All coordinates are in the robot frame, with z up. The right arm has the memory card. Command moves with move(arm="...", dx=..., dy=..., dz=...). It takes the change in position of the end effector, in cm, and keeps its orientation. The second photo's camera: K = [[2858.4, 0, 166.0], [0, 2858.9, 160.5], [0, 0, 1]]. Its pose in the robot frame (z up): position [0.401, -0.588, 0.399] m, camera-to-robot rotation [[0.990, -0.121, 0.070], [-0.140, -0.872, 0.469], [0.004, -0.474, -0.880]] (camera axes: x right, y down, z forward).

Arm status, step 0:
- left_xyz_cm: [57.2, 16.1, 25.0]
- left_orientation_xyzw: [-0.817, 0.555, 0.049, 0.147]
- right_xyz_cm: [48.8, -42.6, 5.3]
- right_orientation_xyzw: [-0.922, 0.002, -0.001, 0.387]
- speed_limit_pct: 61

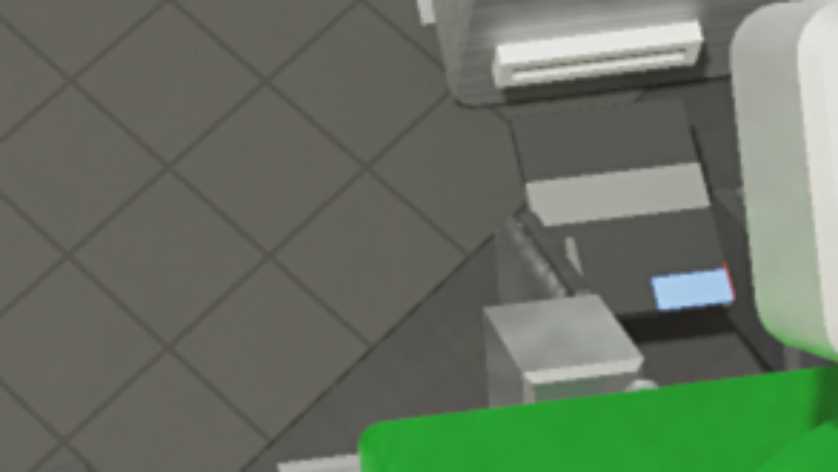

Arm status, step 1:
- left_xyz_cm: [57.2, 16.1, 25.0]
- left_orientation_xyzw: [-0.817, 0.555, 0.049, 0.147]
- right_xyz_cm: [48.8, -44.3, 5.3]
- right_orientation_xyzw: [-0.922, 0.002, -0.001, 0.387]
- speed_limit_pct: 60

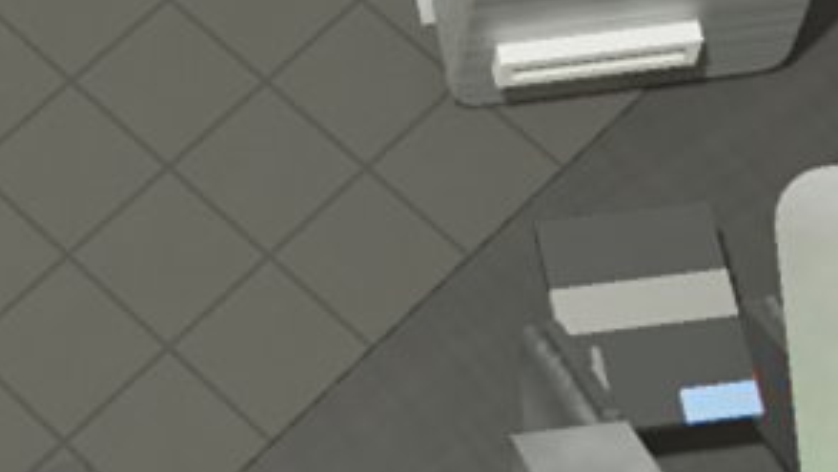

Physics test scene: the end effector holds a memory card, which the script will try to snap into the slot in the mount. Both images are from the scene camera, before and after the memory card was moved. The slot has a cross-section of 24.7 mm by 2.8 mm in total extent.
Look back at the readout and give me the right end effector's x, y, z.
[48.8, -44.3, 5.3]
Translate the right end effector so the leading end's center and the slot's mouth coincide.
move(arm="right", dx=0.2, dy=2.4, dz=-0.1)
